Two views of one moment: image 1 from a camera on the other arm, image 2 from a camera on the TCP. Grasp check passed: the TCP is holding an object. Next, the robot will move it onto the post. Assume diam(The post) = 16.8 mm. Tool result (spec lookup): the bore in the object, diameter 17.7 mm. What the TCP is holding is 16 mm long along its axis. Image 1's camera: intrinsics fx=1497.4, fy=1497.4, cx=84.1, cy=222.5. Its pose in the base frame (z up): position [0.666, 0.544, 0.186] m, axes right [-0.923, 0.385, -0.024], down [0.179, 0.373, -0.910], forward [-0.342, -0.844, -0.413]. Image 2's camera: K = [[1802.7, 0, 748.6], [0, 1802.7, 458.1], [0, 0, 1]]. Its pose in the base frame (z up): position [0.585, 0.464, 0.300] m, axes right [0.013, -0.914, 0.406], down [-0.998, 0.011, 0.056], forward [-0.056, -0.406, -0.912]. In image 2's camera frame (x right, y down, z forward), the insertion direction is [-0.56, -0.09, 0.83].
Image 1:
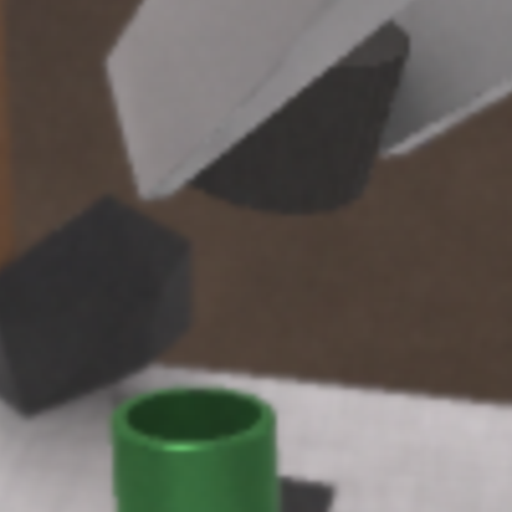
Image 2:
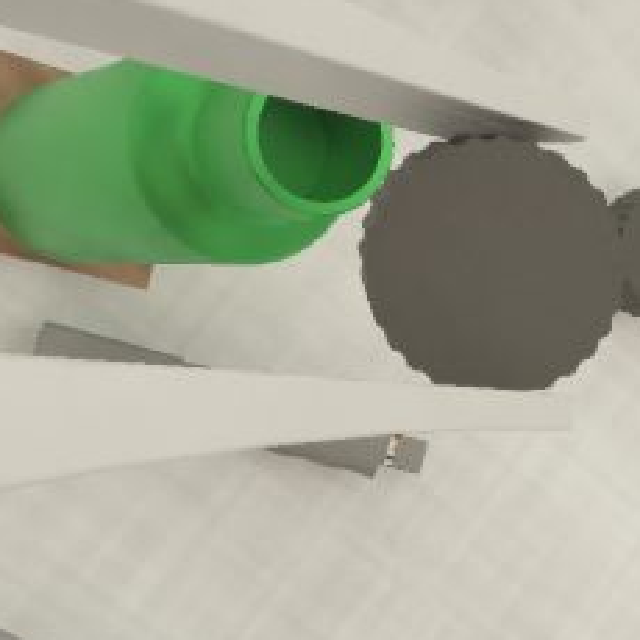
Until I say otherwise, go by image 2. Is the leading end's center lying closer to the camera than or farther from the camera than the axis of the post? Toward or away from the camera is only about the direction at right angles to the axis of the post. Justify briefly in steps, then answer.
Image 2: leading end at (480, 254), post at (321, 136)
Image 1: leading end at (257, 156), post at (193, 414)
Let g be the gap along the axis, d the offset away from image 2's camera, and s the offset downward in image 2
s ≈ 12.8 mm
In image 2 it looks 12.9 mm out along the axis: 0.36 g + 0.93 d - 0.08 s = 12.9
In image 1 it looks 26.5 mm out along the axis: 0.93 g + 0.31 d + 0.2 s = 26.5
Solving: g = 23.8 mm, d = 5.7 mm
So: farther
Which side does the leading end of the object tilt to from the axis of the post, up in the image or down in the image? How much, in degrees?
3 degrees up
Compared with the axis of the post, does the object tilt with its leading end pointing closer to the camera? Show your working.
Leading end at (480, 254)
10 mm back along its center line: (490, 263)
If it were straight, that would be at (527, 254)
The difference has a component of 34.1 px closer to the camera
At about 9.77 px/mm, that's 34.1 / 9.77 = 3.5 mm
Its back end leans asin(3.5 / 10) = 20° that way, so its leading end points farther from the camera
So: no
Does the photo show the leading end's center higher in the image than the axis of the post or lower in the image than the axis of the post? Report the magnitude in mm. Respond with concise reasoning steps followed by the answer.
Leading end at (480, 254), post at (321, 136)
Gap along the axis ≈ 23.8 mm
Pushed straight on, it lands at (385, 254)
Its miss has a component of 121.4 px down in the image
Scale that way ≈ 9.47 px/mm
Offset = 121.4 / 9.47 = 12.8 mm
So: 12.8 mm lower
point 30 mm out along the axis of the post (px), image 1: (182, 121)
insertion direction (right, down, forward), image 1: [0.05, 0.97, 0.25]
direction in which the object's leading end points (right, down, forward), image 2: [-0.23, -0.19, 0.95]
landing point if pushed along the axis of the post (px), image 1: (262, 371)
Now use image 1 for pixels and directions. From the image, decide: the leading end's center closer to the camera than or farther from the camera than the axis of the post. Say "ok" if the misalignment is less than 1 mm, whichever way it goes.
farther
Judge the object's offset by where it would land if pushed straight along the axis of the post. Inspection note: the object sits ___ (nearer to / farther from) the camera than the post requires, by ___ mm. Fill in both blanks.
Farther from, 12.1 mm
